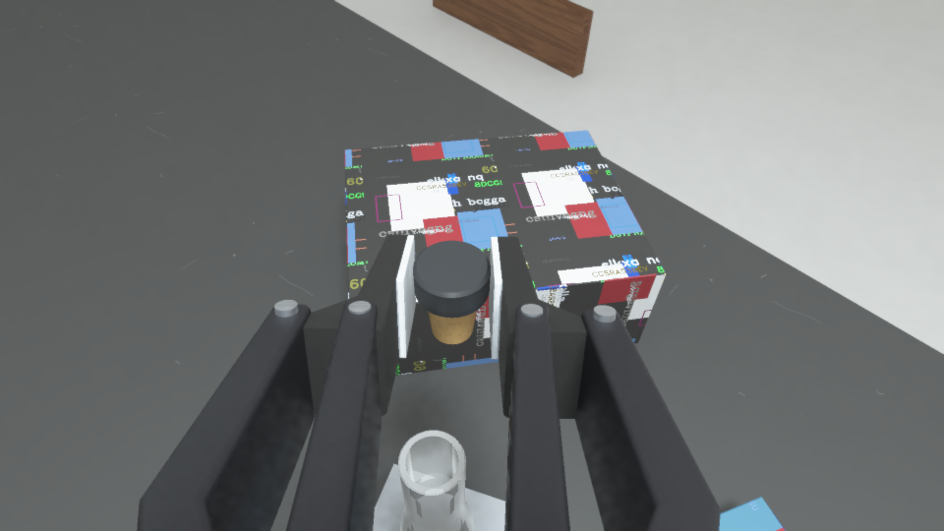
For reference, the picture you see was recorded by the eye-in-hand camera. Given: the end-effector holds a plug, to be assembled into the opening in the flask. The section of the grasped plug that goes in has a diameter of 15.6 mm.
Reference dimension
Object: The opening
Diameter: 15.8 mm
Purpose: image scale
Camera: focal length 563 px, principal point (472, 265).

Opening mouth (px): (432, 460)
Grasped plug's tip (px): (452, 327)
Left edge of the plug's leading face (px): (431, 328)
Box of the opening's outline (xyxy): [405, 436, 458, 487]
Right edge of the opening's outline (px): (458, 459)
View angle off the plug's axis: 37°
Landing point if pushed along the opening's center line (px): (452, 361)
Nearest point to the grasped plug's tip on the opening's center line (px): (429, 430)

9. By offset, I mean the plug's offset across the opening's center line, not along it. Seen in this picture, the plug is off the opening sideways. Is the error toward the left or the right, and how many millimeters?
Toward the right, 7.7 mm

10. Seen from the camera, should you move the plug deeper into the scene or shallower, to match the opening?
Shallower
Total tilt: 0°
